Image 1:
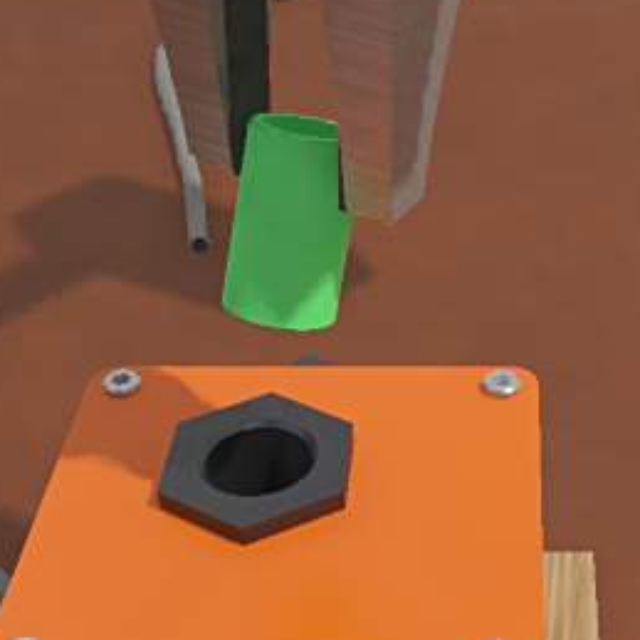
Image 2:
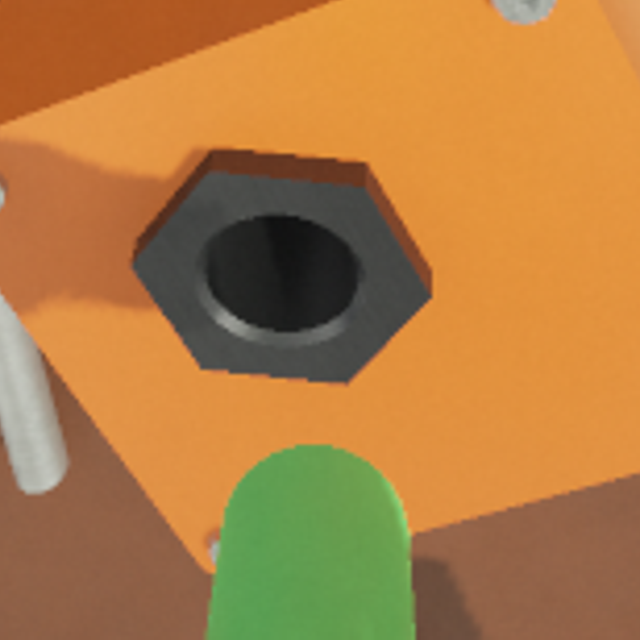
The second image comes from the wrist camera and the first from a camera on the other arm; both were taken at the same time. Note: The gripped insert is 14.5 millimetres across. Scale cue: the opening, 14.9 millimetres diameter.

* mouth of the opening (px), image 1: (257, 456)
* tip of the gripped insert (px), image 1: (278, 309)
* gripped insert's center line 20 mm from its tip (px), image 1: (303, 158)
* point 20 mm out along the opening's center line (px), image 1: (242, 339)
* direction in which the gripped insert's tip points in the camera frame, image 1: [-0.20, 0.94, 0.28]
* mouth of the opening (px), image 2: (280, 282)
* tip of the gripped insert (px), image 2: (314, 537)
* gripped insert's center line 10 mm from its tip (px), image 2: (310, 636)
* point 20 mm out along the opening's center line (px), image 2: (256, 482)
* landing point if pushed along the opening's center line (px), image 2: (333, 271)
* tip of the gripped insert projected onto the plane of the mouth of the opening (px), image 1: (295, 459)
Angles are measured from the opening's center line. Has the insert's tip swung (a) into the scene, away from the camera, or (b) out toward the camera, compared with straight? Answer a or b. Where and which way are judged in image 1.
b
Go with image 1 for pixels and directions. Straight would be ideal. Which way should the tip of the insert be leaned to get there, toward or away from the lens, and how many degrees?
Away from the lens, 15°
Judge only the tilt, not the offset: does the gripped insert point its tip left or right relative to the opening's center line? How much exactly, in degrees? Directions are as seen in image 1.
left, 15 degrees
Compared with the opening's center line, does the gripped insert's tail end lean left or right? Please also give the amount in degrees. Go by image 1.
right, 15 degrees
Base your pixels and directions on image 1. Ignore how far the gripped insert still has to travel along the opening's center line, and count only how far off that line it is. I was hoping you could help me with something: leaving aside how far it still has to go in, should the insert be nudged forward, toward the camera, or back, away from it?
back
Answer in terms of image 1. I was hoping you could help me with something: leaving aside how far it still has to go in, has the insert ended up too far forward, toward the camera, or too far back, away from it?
forward
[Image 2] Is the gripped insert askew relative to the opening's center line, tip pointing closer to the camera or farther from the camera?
farther
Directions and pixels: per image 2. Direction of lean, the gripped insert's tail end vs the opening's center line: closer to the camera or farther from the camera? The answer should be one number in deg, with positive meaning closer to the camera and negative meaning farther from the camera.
+21
